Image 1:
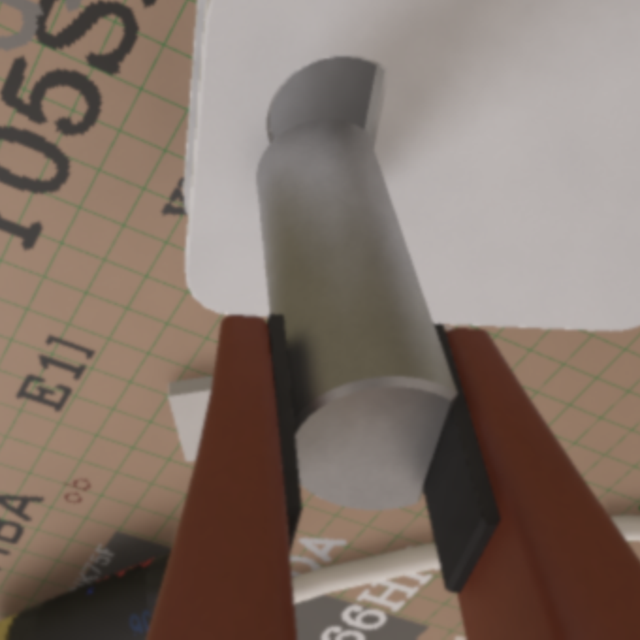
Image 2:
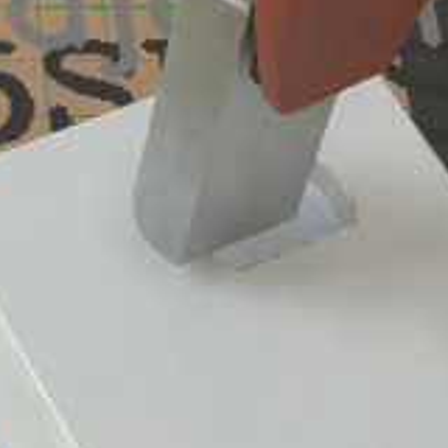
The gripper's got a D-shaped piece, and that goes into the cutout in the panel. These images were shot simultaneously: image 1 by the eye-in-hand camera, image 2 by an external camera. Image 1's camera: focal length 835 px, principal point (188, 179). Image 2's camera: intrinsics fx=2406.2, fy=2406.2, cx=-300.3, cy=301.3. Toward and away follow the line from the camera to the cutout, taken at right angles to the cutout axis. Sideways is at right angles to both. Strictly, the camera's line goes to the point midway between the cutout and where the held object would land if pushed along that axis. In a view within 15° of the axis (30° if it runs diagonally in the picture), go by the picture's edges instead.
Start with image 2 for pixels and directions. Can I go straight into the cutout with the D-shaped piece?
No. Tilt the D-shaped piece's tail end 3° right, pivoting on its tip. Move the D-shaped piece 6.7 mm right and 5.0 mm farther from the camera. Then guide it straight in.
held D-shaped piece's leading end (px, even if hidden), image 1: (321, 174)
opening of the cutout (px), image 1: (337, 120)
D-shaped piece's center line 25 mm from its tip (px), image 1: (344, 276)
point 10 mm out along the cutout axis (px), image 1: (349, 152)
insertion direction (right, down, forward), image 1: [-0.02, -0.51, 0.86]
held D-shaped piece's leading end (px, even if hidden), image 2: (213, 209)
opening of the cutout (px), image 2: (271, 208)
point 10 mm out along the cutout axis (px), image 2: (289, 165)
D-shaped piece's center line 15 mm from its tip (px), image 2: (232, 143)
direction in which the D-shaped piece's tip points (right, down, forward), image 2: [0.03, 0.50, 0.86]
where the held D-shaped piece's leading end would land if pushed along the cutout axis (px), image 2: (209, 219)
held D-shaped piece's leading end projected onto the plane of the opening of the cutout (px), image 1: (318, 166)
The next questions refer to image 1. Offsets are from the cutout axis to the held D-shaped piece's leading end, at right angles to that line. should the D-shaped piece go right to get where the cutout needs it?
yes
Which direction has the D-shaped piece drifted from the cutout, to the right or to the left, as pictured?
It has drifted to the left.
